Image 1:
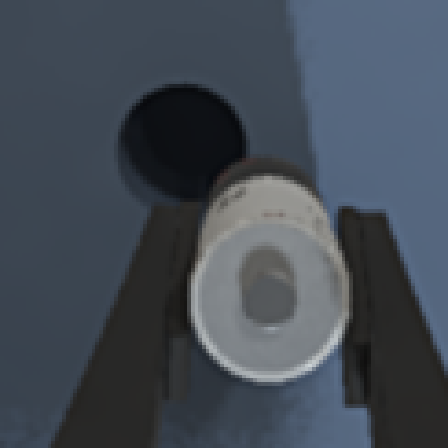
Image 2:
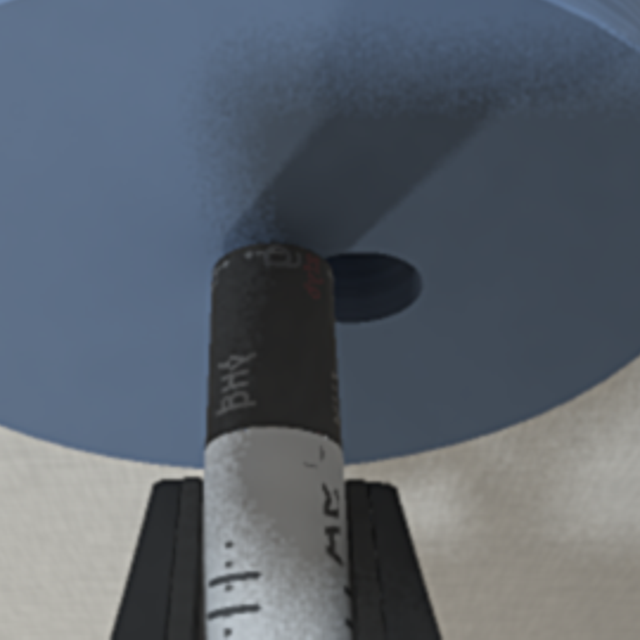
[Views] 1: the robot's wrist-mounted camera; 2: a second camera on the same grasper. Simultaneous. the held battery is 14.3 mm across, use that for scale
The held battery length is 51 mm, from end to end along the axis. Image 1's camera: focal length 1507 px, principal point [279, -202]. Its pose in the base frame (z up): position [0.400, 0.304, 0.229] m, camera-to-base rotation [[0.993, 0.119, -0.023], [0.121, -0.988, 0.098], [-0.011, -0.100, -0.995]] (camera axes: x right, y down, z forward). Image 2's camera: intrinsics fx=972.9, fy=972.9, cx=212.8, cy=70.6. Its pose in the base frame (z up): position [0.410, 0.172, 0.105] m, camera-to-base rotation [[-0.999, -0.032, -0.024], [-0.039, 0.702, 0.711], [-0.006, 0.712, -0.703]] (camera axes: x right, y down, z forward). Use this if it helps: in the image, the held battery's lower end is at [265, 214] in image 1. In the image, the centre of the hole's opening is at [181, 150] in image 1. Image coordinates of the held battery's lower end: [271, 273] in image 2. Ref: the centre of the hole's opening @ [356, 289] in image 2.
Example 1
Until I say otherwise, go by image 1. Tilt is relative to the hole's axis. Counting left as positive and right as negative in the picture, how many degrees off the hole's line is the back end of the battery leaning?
-2°

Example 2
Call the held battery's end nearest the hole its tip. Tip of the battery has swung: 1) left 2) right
1

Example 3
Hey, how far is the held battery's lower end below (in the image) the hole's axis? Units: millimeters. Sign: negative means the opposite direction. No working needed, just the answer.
+7.4

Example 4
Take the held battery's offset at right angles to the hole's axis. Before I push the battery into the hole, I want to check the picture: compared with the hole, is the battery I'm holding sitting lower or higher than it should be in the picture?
lower
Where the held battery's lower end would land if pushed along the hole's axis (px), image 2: [271, 259]
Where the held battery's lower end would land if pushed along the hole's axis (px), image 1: [265, 211]
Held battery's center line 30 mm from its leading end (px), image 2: [274, 540]

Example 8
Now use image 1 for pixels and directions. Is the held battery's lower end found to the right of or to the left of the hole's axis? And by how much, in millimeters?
Right, 10.4 mm

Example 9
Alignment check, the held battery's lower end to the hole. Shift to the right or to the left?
Left
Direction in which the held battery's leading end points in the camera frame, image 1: [-0.02, 0.13, 0.99]
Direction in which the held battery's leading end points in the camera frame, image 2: [0.03, -0.73, 0.68]
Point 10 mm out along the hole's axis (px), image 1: [175, 162]

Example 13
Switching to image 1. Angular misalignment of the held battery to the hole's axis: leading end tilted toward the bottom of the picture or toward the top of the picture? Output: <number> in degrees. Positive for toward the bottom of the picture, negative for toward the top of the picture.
+1
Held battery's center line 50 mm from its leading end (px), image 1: [270, 298]
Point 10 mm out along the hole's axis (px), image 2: [364, 363]
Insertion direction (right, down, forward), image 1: [0.01, 0.10, 0.99]

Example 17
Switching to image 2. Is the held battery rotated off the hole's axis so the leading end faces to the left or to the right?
Right

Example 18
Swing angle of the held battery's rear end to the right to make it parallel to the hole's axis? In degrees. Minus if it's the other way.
+2
